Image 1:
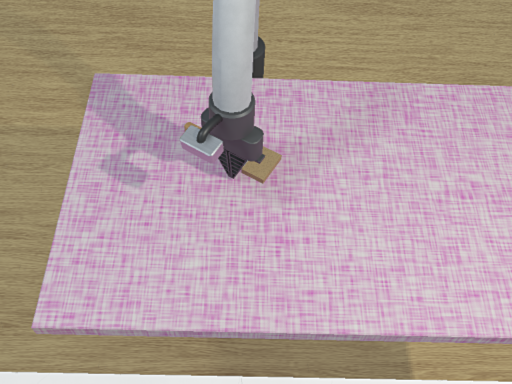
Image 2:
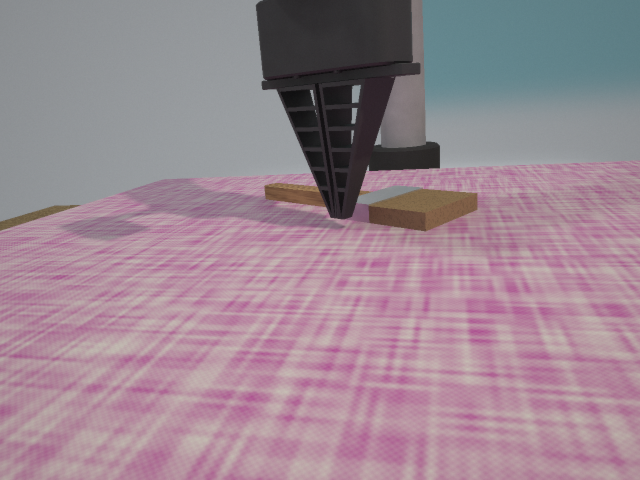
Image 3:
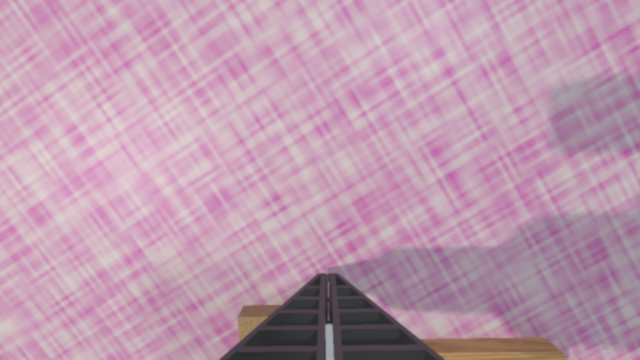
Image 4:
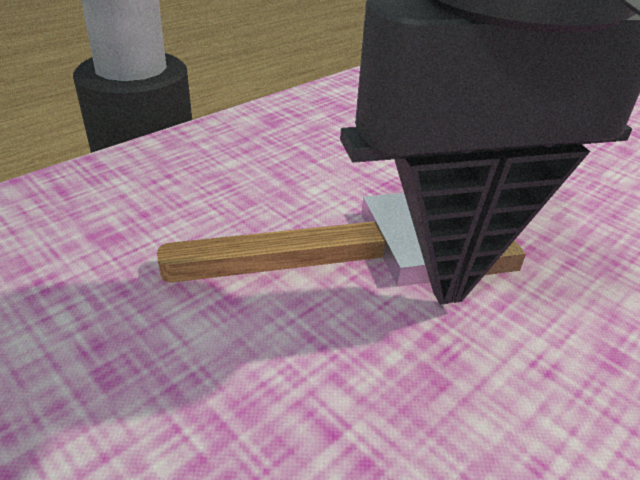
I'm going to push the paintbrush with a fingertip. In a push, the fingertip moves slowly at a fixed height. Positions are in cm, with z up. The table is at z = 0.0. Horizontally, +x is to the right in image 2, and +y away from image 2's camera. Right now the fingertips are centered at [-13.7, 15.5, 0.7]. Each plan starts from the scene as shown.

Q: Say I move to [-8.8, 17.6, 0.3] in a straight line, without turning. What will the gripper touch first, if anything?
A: The paintbrush

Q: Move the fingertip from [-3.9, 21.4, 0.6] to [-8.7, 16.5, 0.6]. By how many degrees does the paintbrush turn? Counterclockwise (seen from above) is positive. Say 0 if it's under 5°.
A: -22

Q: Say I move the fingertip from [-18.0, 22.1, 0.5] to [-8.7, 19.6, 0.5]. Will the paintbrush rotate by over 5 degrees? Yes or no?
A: No

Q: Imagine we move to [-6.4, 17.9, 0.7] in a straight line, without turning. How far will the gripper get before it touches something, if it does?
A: About 1.8 cm

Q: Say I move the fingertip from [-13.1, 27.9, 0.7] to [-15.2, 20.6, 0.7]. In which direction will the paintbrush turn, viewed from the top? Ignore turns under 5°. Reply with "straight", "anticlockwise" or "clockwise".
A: anticlockwise

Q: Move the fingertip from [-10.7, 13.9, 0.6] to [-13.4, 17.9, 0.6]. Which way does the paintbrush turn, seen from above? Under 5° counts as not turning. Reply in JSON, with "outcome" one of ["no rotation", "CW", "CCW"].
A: {"outcome": "no rotation"}

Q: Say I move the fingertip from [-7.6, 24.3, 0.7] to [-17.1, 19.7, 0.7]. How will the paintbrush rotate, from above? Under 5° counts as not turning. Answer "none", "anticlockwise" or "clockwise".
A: anticlockwise

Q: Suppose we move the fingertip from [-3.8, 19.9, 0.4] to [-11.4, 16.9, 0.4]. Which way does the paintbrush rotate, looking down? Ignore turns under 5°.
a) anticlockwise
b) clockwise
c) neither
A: b

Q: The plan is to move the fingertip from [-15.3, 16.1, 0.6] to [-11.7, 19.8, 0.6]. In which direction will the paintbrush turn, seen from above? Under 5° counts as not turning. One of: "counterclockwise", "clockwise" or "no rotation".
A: no rotation

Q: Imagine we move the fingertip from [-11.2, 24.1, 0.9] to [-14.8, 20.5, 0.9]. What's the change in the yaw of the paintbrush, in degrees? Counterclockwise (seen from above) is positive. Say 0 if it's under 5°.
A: 26

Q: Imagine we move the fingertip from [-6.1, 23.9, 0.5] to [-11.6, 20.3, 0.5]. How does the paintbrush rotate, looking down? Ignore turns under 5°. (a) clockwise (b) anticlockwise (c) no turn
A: c

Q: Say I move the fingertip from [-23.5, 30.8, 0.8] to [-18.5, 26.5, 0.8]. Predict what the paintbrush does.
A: It slides along with almost no turn.

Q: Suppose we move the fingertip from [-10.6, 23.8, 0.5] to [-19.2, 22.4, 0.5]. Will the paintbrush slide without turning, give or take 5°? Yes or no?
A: No

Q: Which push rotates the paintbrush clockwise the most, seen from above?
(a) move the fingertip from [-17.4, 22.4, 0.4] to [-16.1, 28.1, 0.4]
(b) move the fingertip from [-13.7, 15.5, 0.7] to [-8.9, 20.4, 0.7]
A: (a)

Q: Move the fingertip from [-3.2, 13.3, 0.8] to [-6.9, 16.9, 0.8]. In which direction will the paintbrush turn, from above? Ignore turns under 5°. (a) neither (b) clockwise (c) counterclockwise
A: a

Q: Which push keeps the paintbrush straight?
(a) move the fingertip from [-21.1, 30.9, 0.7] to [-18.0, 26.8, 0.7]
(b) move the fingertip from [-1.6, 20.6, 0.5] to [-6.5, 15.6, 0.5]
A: (a)
